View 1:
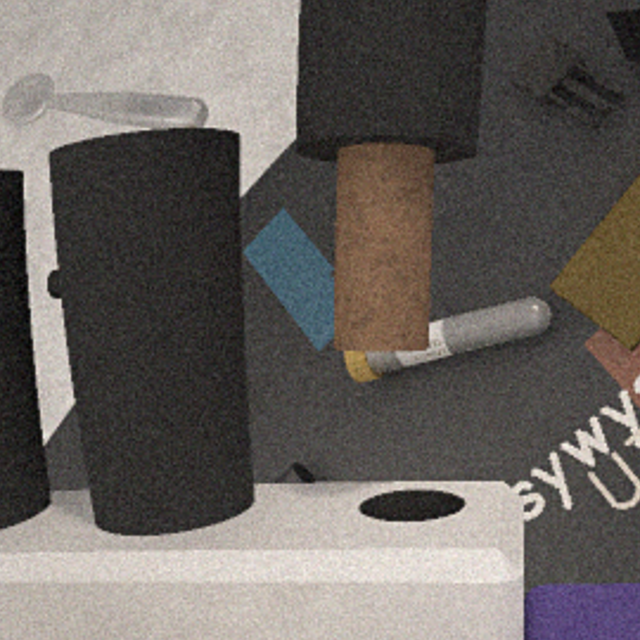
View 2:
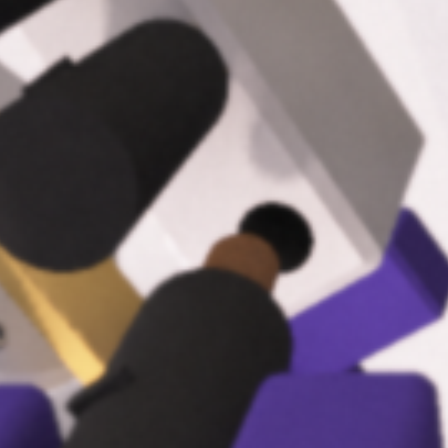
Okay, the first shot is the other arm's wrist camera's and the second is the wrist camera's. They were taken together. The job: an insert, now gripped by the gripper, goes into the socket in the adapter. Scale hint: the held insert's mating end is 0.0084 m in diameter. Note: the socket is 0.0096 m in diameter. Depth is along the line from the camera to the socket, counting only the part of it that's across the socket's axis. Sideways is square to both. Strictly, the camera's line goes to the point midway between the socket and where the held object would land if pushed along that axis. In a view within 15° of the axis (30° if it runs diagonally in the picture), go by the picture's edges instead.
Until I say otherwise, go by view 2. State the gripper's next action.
Swing the insert's back end 4° left and 3° away from the camera, pivoting on its tip. Move the insert 1.6 mm right and 2.1 mm away from the camera. Then guide it straight in.
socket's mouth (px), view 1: (412, 504)
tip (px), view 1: (381, 349)
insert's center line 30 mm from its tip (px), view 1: (392, 23)
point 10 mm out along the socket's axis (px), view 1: (407, 396)
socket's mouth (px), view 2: (275, 238)
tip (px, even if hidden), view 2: (242, 266)
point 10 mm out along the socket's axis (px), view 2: (255, 272)
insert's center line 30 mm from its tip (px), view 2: (189, 404)
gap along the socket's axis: 14.2 mm
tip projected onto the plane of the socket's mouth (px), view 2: (271, 218)
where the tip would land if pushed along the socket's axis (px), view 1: (388, 501)
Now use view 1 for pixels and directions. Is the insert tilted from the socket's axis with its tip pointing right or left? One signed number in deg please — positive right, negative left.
-3
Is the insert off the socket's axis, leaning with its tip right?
no
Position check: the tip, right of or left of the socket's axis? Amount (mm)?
left, 2.2 mm
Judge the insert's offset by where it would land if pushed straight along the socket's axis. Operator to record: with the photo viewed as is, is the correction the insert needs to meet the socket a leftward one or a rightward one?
Rightward
